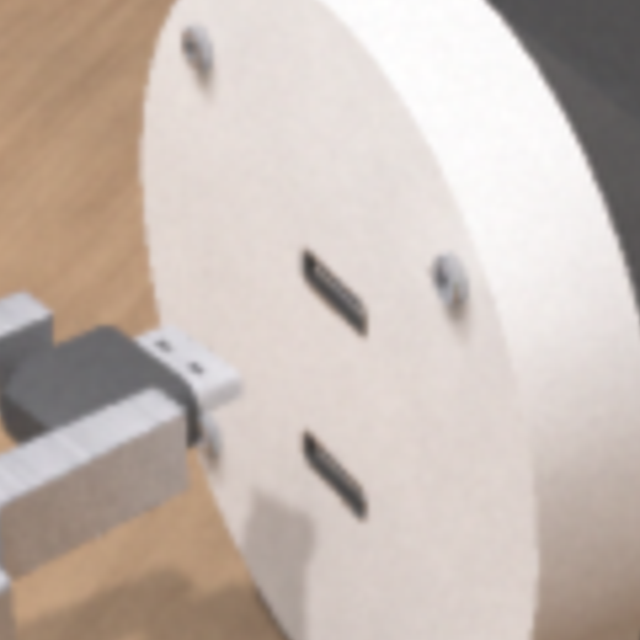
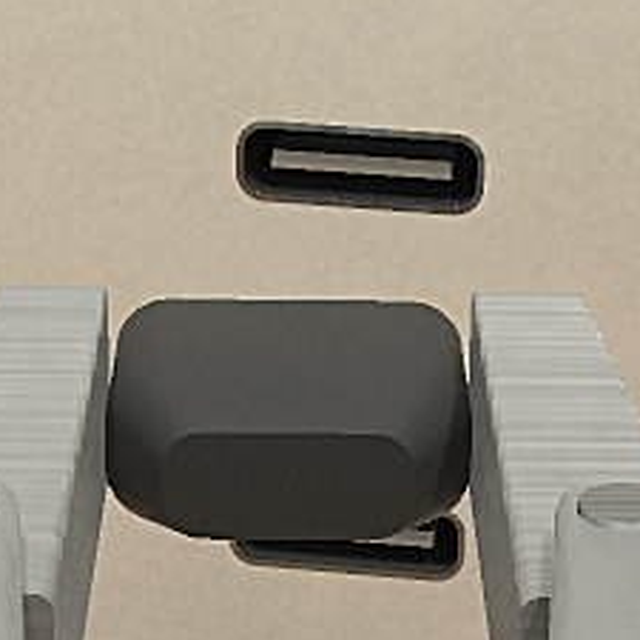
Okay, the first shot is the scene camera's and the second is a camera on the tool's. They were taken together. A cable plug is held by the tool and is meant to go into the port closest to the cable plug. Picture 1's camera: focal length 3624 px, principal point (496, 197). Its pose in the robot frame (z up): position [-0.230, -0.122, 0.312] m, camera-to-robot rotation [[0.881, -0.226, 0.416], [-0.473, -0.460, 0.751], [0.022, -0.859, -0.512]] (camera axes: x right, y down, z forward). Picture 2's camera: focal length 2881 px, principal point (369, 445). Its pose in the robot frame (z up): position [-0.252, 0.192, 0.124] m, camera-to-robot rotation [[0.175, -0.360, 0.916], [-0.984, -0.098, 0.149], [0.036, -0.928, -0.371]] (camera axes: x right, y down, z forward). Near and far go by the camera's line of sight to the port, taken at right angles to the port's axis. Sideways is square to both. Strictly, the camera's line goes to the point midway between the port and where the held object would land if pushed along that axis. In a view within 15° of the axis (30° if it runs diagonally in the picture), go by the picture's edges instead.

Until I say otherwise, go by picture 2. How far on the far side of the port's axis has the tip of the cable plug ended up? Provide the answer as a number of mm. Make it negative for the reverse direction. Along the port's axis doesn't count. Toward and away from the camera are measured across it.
6.3
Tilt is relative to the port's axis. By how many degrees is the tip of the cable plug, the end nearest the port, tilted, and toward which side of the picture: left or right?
8.4° to the left
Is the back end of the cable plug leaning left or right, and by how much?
Right, 8.4°
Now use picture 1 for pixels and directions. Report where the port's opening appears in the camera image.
(333, 292)
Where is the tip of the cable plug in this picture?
(206, 359)
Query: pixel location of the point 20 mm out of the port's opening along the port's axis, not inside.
(191, 334)
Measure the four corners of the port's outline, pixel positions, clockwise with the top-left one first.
(302, 246), (366, 307), (365, 340), (302, 278)
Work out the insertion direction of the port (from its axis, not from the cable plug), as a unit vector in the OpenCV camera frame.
[0.86, -0.25, 0.45]
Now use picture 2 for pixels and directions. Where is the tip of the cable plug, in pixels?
(289, 325)
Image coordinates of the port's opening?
(359, 167)
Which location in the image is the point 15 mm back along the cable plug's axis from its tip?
(289, 413)
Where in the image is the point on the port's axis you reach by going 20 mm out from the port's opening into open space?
(319, 255)
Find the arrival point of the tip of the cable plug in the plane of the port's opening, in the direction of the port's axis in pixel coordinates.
(326, 246)
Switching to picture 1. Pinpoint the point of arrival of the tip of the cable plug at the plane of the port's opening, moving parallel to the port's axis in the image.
(325, 324)
